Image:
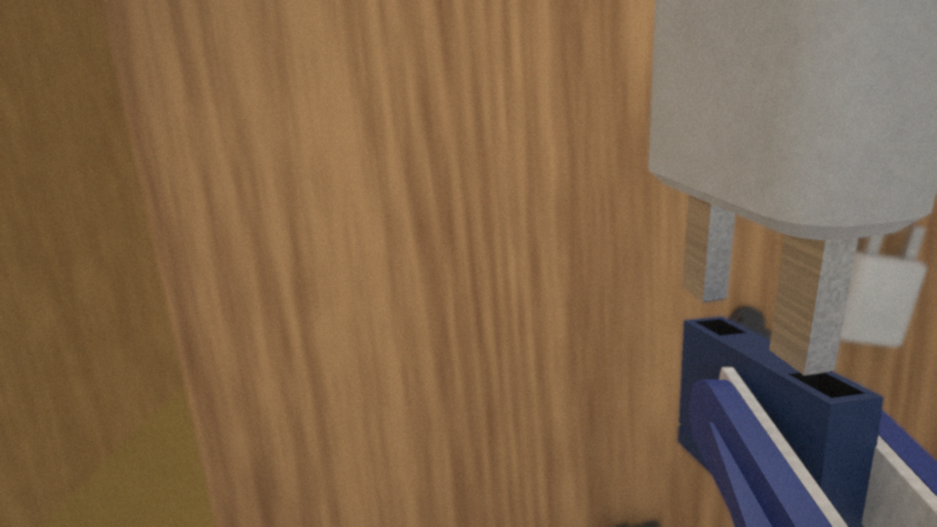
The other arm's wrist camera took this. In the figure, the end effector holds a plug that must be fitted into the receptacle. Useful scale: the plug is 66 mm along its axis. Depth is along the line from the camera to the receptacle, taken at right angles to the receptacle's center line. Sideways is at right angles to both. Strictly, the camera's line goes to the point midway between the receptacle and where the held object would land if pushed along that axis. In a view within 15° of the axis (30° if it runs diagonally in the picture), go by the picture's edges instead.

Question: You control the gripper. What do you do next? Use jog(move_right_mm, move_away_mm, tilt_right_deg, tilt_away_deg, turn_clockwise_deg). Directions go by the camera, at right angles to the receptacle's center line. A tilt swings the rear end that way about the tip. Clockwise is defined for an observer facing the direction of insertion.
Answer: jog(2.9, 2.6, -2, 7, -2)
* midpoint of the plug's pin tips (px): [745, 324]
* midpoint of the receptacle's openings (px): [765, 351]
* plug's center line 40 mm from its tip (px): [779, 21]
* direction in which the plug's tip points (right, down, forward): [0.07, 0.93, 0.35]
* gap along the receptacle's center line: 4.7 mm
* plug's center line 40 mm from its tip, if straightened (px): [769, 25]
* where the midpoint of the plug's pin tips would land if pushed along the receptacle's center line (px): [743, 355]
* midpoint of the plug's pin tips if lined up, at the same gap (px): [768, 321]
